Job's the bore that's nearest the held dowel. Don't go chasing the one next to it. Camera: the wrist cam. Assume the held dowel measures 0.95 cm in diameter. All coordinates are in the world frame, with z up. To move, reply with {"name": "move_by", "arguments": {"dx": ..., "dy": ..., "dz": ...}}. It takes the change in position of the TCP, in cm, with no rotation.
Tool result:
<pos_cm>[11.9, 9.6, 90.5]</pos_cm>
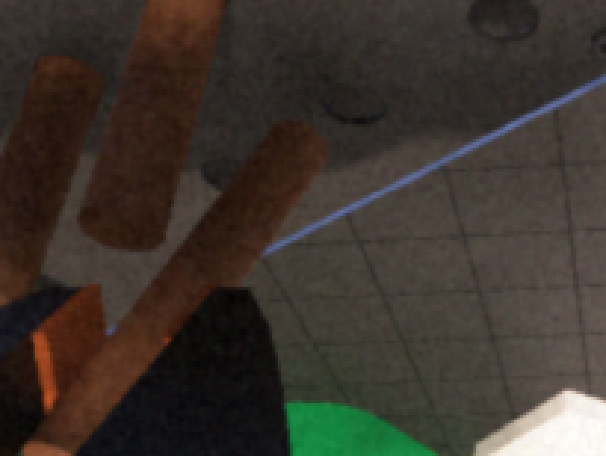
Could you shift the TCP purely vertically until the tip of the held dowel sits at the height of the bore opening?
{"name": "move_by", "arguments": {"dx": 0.0, "dy": 0.0, "dz": -0.7}}
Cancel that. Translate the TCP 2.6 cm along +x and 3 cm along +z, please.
{"name": "move_by", "arguments": {"dx": 2.6, "dy": 0.0, "dz": 3.0}}
